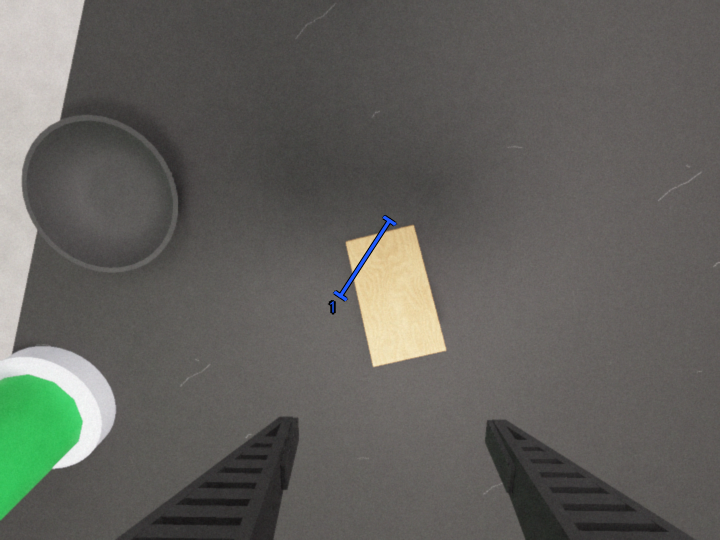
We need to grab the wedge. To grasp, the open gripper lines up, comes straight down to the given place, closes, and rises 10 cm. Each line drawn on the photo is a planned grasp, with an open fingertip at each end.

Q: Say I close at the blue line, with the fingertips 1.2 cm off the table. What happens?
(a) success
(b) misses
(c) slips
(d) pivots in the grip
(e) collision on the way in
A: c
